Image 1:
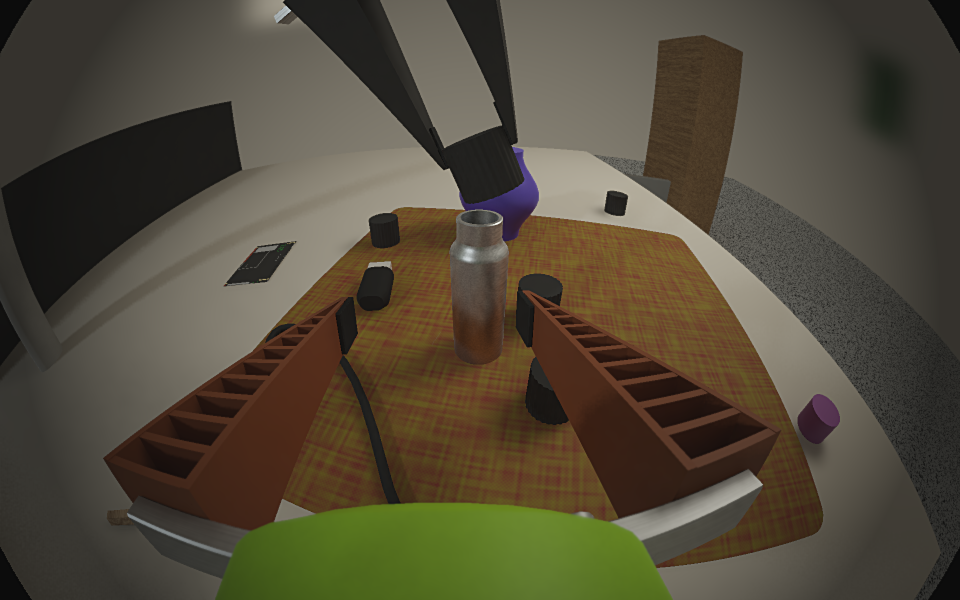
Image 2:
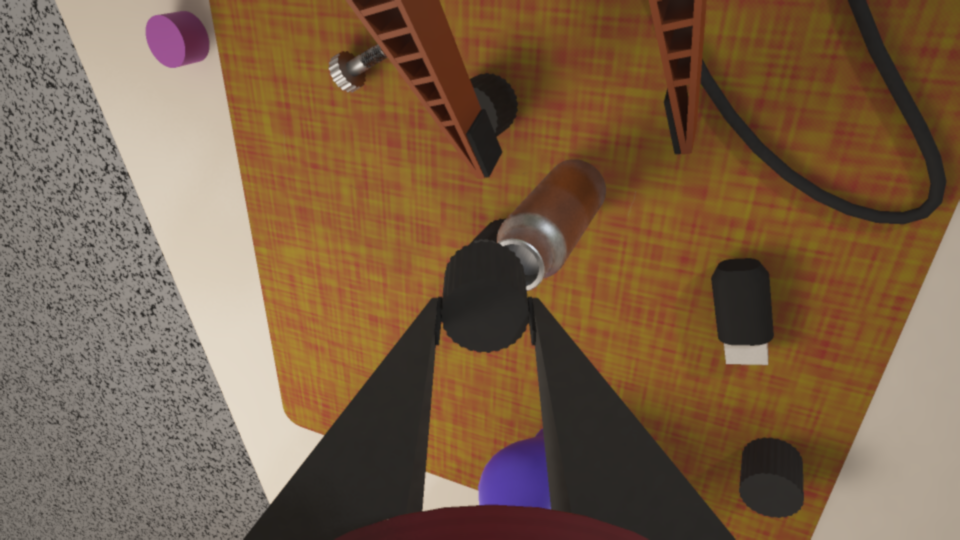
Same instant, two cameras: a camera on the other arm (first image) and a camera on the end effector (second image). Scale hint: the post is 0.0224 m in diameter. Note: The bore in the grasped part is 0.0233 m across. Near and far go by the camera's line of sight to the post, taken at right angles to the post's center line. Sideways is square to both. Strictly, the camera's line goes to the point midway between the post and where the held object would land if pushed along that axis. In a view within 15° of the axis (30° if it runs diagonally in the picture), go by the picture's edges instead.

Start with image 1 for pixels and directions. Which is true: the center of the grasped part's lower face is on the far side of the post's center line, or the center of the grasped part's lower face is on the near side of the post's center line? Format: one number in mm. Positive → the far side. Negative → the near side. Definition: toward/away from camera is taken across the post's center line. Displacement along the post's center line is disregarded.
-2
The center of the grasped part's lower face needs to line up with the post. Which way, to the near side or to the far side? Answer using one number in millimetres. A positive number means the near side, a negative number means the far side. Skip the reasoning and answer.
-2
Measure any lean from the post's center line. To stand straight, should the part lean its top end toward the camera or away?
toward
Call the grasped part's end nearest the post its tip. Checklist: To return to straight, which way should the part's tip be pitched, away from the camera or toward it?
The tip should be pitched 3.4° away from the camera.
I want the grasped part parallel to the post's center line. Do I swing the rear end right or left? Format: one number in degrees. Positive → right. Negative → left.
22.9
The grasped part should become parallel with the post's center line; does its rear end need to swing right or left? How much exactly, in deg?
Right, 22.9 degrees
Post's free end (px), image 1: [479, 217]
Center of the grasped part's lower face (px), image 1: [494, 189]
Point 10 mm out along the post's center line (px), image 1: [479, 197]
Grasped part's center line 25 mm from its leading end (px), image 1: [473, 139]
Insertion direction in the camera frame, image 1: [-0.01, 0.82, 0.58]
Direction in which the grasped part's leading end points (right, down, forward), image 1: [0.38, 0.79, 0.48]
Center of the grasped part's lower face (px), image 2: [484, 276]
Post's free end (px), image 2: [516, 265]
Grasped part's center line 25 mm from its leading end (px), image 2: [485, 314]
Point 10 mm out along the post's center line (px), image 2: [506, 278]
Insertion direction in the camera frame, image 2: [0.39, -0.45, 0.80]
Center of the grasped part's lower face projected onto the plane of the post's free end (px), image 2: [499, 259]
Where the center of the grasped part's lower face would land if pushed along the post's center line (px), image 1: [493, 219]
